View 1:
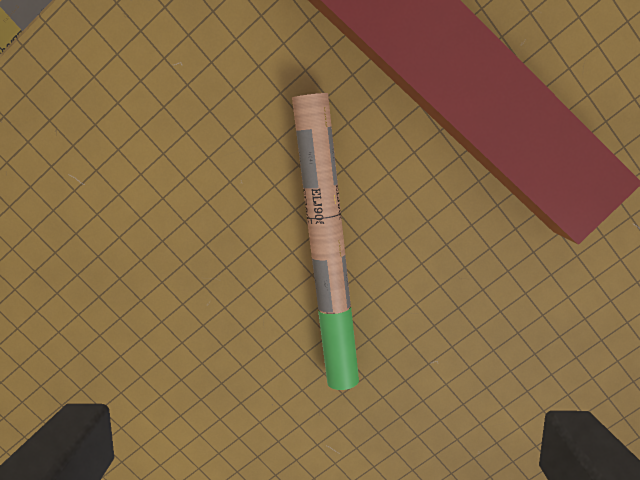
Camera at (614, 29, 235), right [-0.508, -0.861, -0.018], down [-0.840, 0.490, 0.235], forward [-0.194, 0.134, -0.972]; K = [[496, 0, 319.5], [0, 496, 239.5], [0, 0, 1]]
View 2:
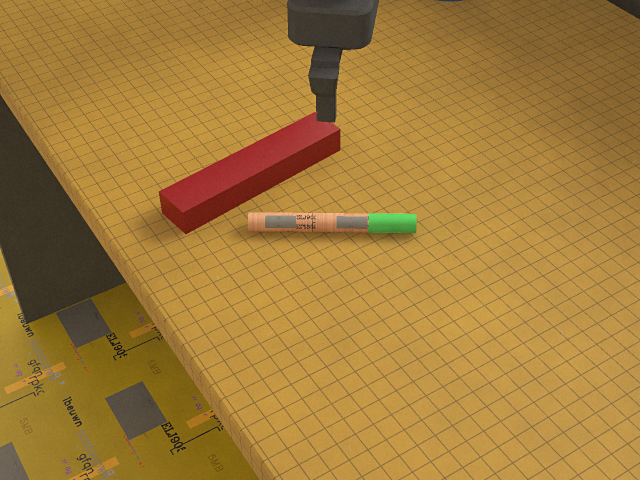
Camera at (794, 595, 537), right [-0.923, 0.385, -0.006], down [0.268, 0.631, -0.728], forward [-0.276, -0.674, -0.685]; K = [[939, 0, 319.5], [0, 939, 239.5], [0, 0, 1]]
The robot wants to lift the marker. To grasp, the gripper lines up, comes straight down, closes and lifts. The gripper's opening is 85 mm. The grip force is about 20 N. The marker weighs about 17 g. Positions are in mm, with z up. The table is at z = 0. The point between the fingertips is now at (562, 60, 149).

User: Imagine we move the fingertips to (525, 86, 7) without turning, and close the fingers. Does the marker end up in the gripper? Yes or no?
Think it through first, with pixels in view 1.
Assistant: Open fingertips: (235, 337) and (406, 339)
Their height above the table: 7 mm
Way in: clear.
The fingers overlap it by 9 mm from their tips.
Width at the pads: 15 mm
Once gripped, the pads press on it head-on.
Weight: about 17 g
Center of mass: (327, 249), 47 mm horizontally from the middle of where it's gripped
The pads can hold that.
Answer: Yes

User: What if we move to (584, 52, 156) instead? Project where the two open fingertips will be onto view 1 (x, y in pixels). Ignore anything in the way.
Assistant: (63, 340) and (550, 346)

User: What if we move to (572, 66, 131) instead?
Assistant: (102, 362) and (469, 367)
